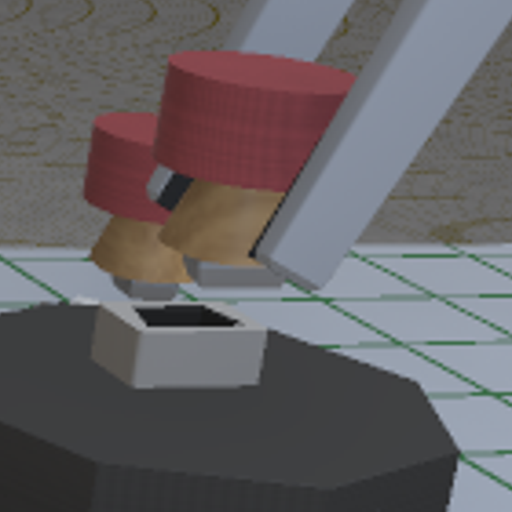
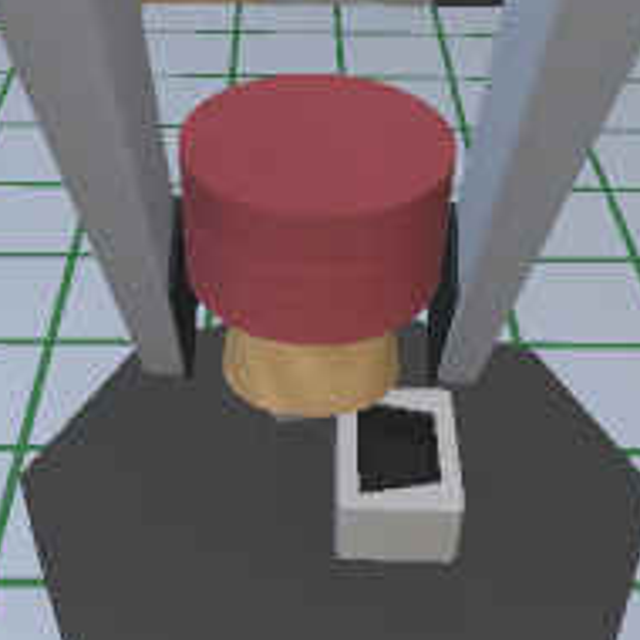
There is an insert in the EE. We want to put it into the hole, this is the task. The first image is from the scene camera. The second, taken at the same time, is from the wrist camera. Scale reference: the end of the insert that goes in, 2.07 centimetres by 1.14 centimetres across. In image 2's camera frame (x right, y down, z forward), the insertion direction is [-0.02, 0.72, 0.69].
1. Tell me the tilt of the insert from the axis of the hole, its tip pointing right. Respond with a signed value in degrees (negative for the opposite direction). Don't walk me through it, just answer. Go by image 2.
-0.2

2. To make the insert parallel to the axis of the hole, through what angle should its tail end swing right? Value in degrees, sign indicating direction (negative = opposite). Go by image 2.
-0.2

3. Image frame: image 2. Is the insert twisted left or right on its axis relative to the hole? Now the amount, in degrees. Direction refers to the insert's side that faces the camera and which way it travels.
0.0°

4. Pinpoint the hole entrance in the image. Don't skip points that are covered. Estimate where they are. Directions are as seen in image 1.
x=183, y=315

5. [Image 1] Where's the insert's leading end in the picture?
x=228, y=281

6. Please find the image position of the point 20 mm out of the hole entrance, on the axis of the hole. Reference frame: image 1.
x=199, y=219

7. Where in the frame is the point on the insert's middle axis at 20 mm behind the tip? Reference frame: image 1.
x=246, y=181

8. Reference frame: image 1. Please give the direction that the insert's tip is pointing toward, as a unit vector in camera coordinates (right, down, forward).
[-0.11, 0.92, 0.37]

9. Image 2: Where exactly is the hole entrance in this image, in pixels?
x=397, y=445

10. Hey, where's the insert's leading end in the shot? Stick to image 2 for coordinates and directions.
x=310, y=386

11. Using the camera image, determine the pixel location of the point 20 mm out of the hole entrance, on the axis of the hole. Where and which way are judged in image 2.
x=408, y=347

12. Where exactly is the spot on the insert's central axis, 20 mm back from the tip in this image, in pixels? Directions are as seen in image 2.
x=313, y=278

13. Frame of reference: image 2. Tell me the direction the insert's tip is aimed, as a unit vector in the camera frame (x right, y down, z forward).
[-0.02, 0.71, 0.70]

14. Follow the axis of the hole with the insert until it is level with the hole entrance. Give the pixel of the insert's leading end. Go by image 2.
x=308, y=442

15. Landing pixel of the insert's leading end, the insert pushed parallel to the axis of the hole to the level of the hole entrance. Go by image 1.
x=217, y=338
